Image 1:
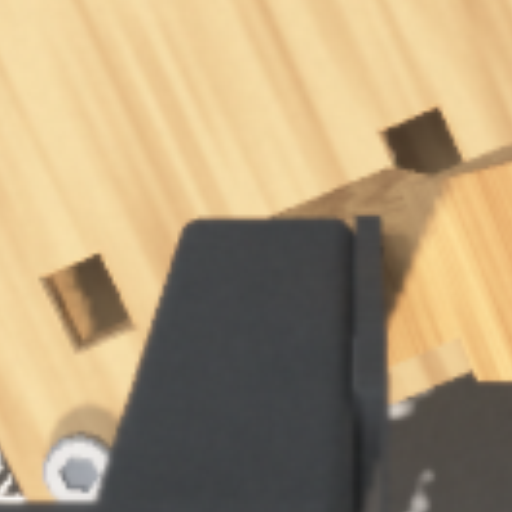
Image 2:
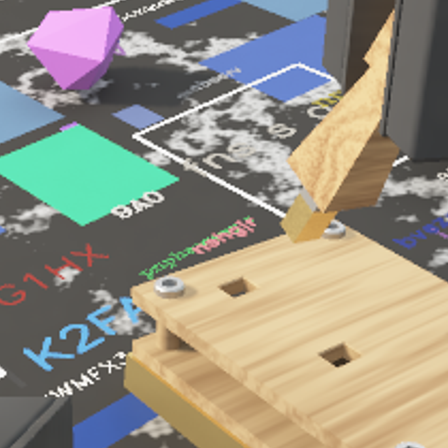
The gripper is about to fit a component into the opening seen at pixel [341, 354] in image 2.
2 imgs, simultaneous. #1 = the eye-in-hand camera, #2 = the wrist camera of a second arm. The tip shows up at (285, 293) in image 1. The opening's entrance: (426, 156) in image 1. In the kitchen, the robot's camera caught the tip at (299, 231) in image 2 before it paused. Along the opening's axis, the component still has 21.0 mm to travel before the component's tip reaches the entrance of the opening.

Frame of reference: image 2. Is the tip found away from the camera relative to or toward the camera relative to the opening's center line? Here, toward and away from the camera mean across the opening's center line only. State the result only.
away
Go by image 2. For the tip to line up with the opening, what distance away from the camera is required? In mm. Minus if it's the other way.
-7.8
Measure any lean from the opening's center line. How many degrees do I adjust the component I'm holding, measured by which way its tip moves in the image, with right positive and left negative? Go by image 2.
22.3°
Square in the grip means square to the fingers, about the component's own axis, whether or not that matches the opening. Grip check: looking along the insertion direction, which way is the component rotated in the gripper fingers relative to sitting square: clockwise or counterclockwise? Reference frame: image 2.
Counterclockwise
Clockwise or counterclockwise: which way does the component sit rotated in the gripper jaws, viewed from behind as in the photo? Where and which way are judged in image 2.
Counterclockwise
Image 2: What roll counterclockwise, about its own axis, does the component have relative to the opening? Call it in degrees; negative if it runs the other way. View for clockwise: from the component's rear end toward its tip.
-3.5
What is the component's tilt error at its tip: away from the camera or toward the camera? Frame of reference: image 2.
The tip is off by 13.6° away from the camera.
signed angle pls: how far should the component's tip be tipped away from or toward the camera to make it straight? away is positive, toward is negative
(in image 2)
-13.6°
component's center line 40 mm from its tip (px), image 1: (498, 261)
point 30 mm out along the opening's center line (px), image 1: (438, 234)
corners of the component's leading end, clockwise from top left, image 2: (279, 224), (305, 220), (319, 239), (292, 244)
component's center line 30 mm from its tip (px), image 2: (377, 112)
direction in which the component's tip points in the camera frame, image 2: [-0.42, 0.57, 0.70]
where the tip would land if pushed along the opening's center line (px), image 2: (290, 327)
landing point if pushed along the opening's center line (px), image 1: (292, 233)
